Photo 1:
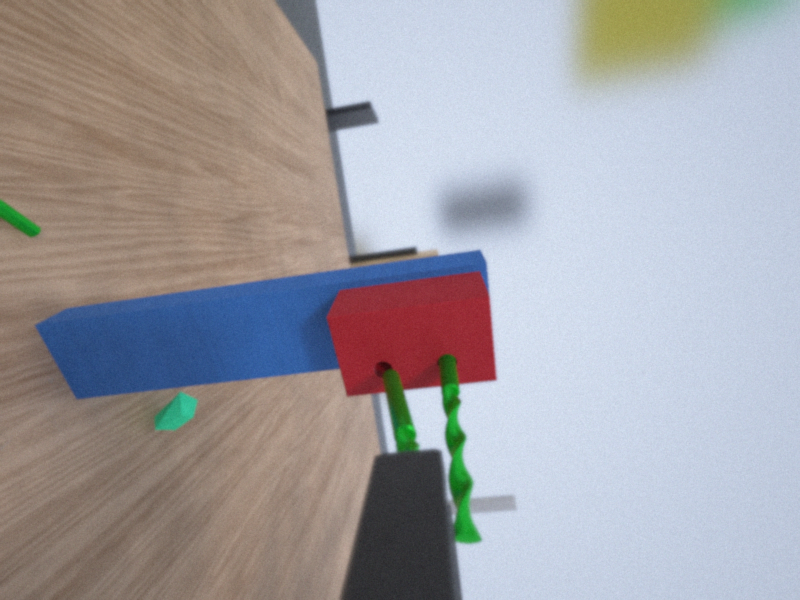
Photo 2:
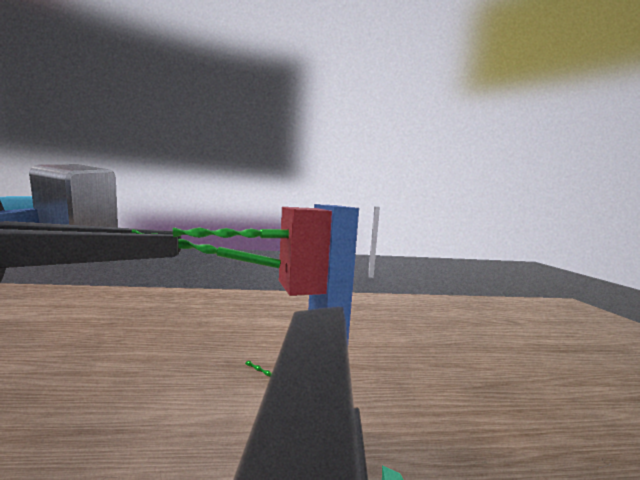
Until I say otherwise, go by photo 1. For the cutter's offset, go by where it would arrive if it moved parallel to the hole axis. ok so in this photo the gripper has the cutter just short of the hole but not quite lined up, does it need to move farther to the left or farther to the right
farther to the left
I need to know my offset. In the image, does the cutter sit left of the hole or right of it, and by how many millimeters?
Right of it, 2.4 mm
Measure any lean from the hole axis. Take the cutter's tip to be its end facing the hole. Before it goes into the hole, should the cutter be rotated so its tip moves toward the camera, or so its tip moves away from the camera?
It should be rotated so its tip moves toward the camera.
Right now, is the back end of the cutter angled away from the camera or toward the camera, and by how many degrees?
Toward the camera, 13 degrees
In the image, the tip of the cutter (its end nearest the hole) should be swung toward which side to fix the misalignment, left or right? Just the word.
right
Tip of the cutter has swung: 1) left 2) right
1
